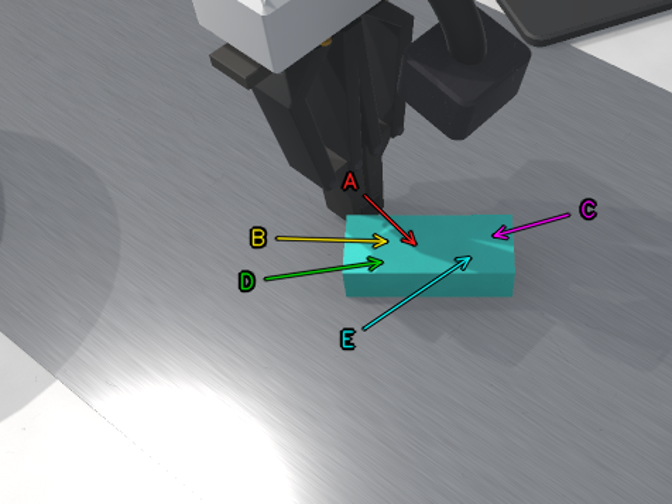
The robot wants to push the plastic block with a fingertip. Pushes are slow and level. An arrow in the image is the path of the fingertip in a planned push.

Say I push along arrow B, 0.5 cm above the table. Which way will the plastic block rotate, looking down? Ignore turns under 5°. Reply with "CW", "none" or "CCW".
CW
